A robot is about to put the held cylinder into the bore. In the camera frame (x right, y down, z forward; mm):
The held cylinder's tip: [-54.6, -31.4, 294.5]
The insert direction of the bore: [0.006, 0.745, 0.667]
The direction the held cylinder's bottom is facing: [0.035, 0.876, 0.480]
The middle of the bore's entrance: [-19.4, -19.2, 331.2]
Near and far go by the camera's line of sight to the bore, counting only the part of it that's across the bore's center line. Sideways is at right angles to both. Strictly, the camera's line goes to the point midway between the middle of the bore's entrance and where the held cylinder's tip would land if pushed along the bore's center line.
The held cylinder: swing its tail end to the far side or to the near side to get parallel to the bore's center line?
near side
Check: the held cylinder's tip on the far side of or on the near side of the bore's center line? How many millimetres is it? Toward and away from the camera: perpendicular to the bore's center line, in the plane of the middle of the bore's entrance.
13.7 mm to the near side
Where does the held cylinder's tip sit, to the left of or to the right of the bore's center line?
left
